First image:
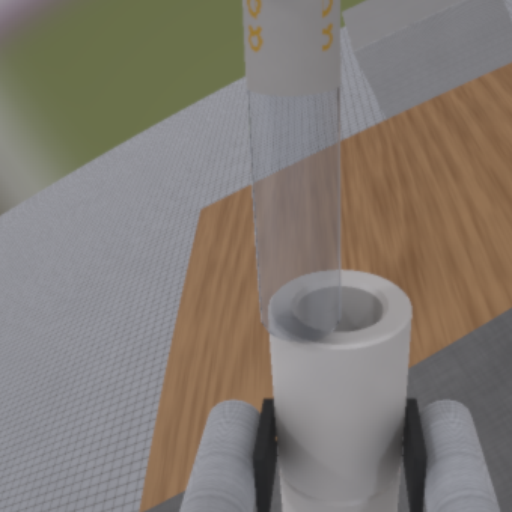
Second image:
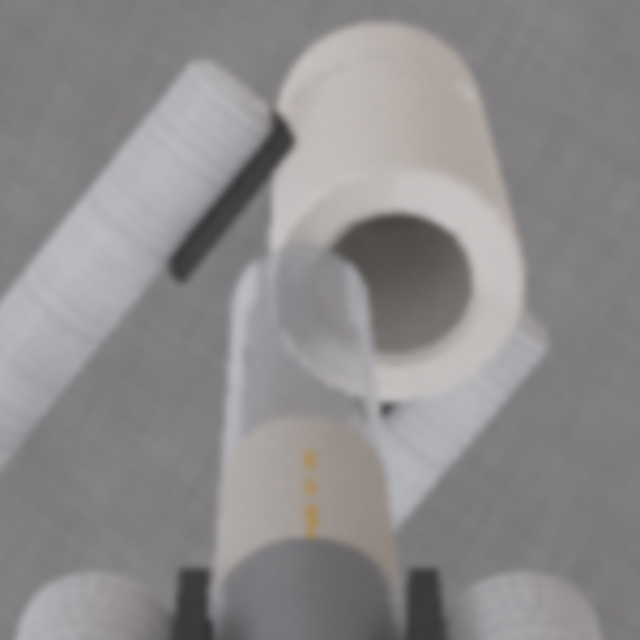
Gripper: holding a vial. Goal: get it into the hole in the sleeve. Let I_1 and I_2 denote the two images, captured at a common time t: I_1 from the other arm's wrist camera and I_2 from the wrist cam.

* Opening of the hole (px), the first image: (339, 304)
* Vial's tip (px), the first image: (301, 321)
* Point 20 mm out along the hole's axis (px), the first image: (339, 163)
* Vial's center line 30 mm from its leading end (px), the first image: (293, 87)
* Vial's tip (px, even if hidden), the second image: (301, 304)
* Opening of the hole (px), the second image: (397, 287)
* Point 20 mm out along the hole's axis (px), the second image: (410, 404)
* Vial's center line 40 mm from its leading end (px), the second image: (306, 568)
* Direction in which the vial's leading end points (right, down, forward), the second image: [-0.04, -0.33, 0.94]
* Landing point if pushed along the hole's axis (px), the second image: (301, 300)
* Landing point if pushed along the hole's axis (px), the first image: (301, 327)
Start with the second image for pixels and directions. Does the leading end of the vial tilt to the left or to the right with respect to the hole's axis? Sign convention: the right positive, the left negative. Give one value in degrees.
-1
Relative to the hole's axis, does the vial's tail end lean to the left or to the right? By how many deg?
Right, 1°
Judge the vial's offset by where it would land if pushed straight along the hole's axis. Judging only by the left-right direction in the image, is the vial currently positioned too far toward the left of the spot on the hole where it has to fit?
Yes
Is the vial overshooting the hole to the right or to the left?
left
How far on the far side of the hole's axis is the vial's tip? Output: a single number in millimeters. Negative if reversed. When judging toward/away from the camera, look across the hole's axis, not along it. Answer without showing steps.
1
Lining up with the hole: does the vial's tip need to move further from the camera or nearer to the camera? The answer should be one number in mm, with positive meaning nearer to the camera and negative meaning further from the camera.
1
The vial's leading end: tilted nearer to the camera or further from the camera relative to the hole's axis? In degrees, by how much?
Further, 1°
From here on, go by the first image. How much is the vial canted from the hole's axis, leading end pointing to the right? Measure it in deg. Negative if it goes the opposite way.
0
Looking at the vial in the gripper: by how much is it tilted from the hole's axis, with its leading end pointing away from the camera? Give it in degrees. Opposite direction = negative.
-1
